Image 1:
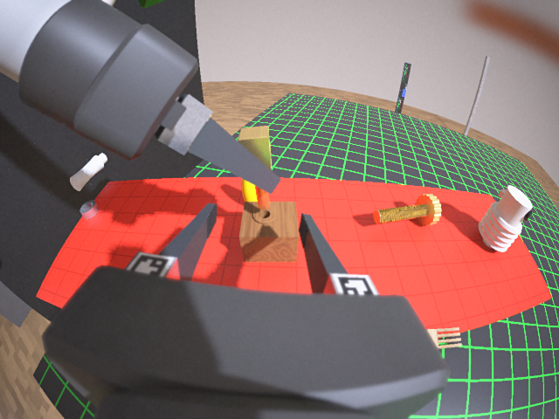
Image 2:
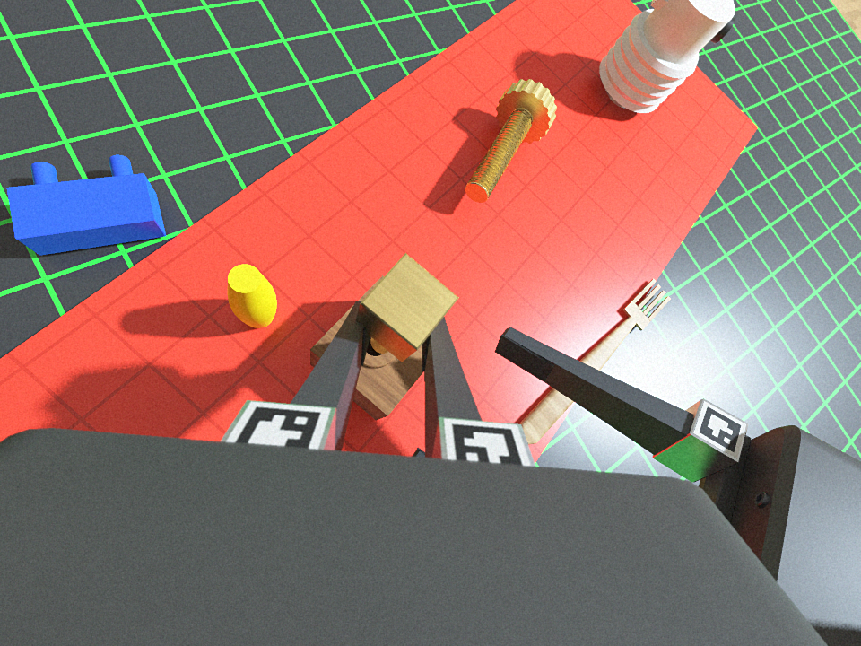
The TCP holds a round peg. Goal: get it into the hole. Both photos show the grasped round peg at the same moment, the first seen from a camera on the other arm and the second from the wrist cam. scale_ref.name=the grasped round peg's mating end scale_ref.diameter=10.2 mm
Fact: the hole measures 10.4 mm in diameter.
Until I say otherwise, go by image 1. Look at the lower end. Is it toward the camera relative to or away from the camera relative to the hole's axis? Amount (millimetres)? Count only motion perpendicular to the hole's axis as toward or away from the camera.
Toward, 1.9 mm
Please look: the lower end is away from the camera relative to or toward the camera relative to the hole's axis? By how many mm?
Toward, 1.9 mm
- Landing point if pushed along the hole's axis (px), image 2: [378, 347]
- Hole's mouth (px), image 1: [264, 214]
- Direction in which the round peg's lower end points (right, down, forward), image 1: [0.06, 0.70, 0.71]
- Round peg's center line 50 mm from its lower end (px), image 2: [400, 315]
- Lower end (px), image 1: [264, 206]
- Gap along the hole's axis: 10.3 mm
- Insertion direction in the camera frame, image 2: [-0.28, 0.26, 0.92]
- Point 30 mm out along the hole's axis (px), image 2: [386, 327]
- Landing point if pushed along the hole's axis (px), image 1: [264, 215]
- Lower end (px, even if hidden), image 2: [382, 342]
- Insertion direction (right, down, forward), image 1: [-0.01, 0.71, 0.71]
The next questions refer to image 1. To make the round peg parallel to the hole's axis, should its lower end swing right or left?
Left
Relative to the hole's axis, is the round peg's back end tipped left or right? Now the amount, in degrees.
Left, 4 degrees
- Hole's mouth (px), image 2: [375, 345]
